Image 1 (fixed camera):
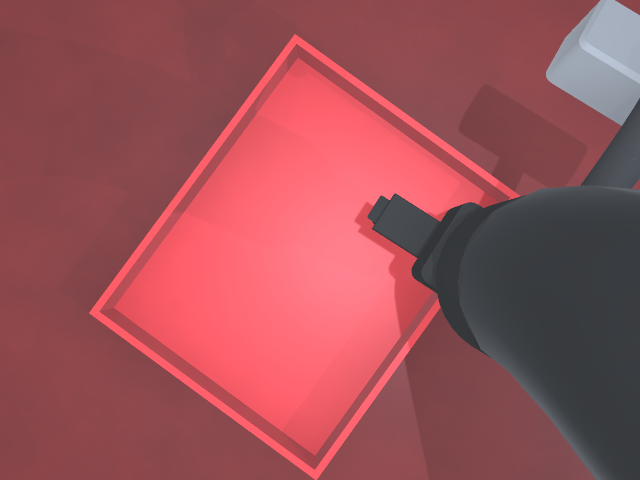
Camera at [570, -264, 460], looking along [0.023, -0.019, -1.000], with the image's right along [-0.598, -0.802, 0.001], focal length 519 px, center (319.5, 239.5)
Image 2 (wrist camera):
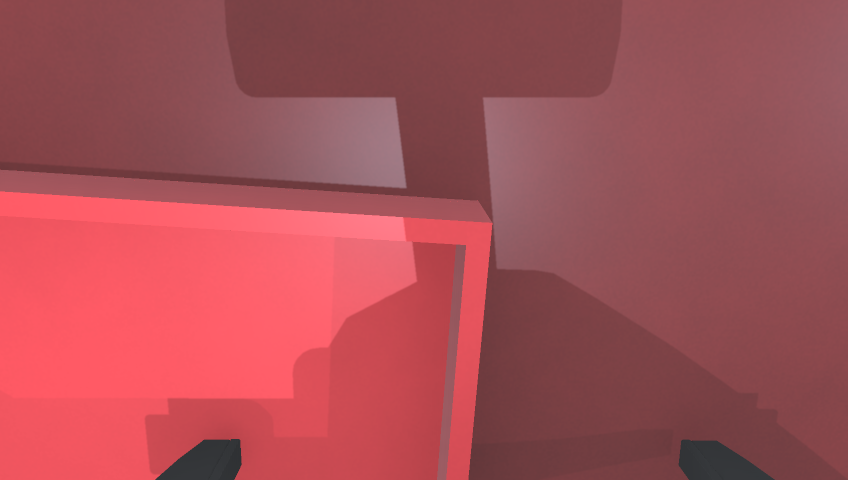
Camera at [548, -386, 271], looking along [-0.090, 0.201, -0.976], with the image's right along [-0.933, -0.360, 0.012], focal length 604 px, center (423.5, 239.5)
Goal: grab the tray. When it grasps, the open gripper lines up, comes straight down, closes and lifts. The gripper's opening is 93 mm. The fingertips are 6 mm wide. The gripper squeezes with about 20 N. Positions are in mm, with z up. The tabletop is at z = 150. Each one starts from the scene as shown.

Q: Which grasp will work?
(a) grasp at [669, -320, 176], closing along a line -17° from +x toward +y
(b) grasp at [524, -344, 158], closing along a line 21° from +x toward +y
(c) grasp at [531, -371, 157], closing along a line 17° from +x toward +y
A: (b)

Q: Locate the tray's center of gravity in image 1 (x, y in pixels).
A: [306, 254]

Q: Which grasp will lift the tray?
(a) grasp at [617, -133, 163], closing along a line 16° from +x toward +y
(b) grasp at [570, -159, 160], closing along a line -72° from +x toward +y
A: (b)

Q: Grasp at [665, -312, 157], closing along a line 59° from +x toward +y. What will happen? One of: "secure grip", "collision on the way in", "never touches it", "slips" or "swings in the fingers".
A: slips
